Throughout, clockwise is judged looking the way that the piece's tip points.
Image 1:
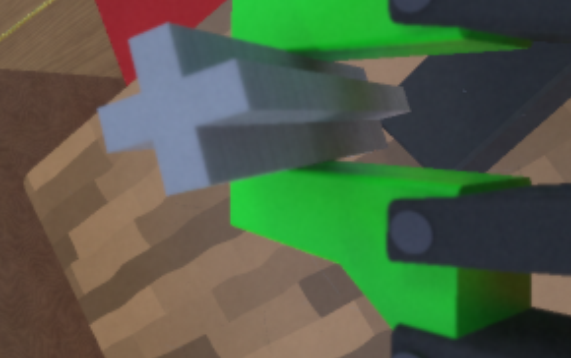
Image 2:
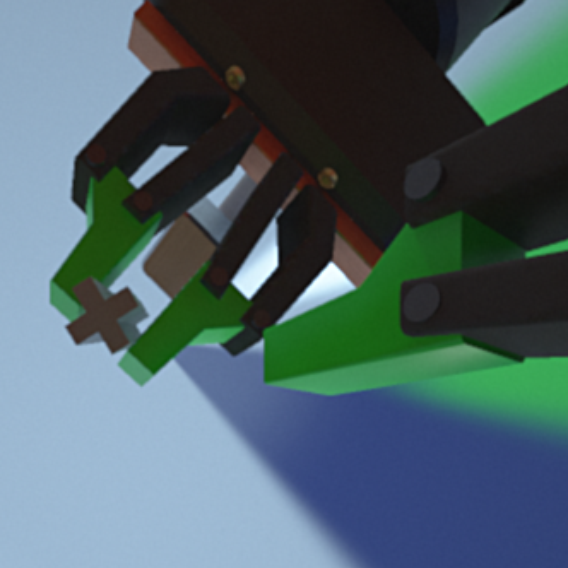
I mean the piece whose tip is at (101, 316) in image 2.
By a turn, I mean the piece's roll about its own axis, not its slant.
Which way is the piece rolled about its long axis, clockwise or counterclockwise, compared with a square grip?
counterclockwise
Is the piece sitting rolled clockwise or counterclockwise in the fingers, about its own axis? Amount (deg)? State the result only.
counterclockwise, 17°
